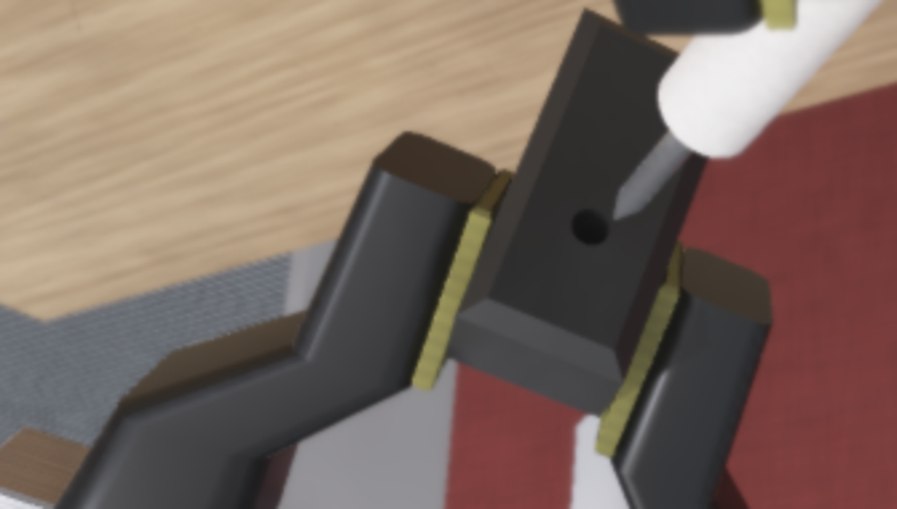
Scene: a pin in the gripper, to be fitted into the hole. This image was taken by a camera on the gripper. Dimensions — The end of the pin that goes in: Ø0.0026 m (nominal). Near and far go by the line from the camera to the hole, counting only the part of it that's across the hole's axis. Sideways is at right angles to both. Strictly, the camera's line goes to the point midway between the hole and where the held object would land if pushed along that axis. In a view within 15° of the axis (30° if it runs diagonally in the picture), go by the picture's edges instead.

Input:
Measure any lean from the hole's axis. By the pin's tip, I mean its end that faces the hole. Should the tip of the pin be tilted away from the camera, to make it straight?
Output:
Yes
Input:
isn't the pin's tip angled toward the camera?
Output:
yes
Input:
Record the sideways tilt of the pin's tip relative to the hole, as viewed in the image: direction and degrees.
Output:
Left, 8°
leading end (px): (615, 218)
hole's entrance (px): (590, 227)
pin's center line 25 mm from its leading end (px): (741, 69)
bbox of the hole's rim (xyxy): [571, 208, 609, 245]
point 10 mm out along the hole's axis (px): (608, 186)
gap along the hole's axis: 3.0 mm
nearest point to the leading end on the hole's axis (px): (595, 215)
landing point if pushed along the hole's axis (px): (609, 229)
